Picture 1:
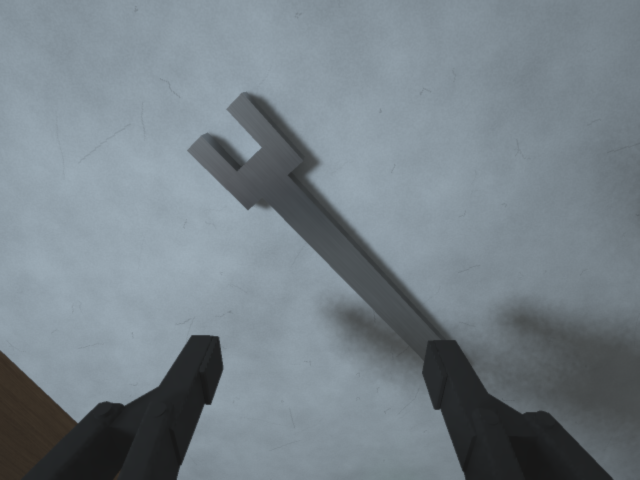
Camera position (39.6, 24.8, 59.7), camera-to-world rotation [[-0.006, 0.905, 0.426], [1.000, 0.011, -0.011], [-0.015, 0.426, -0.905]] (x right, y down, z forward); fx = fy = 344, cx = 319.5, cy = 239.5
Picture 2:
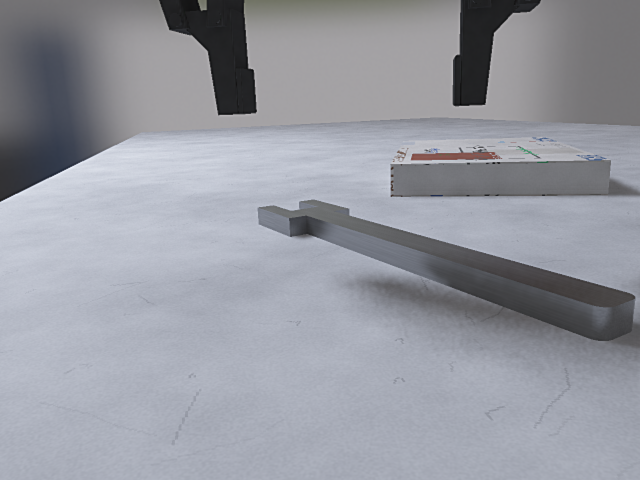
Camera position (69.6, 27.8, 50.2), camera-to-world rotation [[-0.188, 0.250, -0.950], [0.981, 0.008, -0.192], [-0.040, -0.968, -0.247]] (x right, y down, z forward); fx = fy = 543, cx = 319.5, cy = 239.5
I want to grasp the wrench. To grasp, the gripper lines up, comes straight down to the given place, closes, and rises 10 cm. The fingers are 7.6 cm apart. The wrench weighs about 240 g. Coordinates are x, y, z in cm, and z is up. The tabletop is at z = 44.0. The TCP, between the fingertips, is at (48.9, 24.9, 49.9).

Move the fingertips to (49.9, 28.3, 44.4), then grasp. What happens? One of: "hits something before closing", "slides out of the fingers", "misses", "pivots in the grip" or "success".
success

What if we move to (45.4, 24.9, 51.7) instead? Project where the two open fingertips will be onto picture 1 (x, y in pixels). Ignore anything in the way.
(189, 302) and (458, 307)

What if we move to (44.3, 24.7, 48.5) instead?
(213, 222) and (428, 226)

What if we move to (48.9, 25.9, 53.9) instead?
(220, 461) and (504, 468)

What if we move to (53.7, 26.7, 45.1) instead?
(287, 354) and (423, 357)
